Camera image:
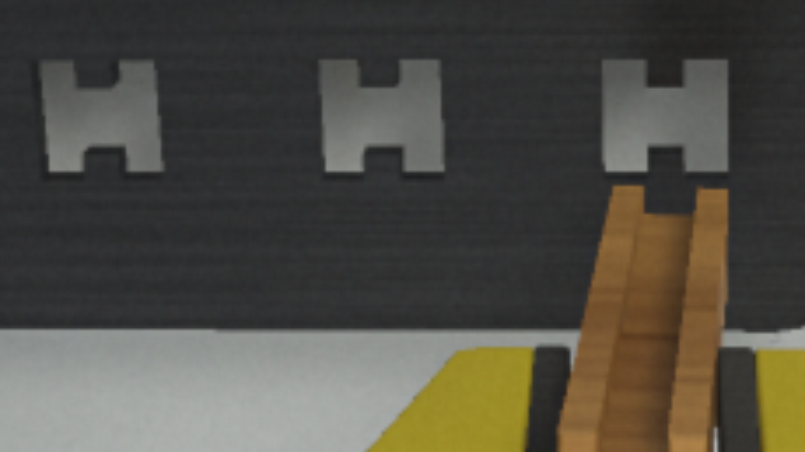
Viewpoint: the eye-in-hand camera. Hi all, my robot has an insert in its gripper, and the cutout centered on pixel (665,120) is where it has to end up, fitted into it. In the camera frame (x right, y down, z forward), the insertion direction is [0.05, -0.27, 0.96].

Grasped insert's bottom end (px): [670, 239]
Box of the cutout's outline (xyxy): [600, 59, 728, 180]
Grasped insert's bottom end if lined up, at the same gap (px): [663, 140]
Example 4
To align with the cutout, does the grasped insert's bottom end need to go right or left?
Left
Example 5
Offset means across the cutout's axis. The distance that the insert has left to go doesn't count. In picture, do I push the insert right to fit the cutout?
No
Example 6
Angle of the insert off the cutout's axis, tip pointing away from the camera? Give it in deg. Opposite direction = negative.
-2
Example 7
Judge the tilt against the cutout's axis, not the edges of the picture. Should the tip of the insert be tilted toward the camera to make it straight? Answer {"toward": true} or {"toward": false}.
{"toward": false}
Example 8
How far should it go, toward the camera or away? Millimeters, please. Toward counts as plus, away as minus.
+6.7 mm
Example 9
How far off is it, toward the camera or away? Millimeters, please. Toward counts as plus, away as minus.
-6.7 mm
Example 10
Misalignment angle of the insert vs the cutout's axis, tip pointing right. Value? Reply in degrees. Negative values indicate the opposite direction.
1
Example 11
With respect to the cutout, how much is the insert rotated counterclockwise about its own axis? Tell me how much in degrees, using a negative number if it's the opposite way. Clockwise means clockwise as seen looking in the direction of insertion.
-1
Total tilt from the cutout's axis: 3°
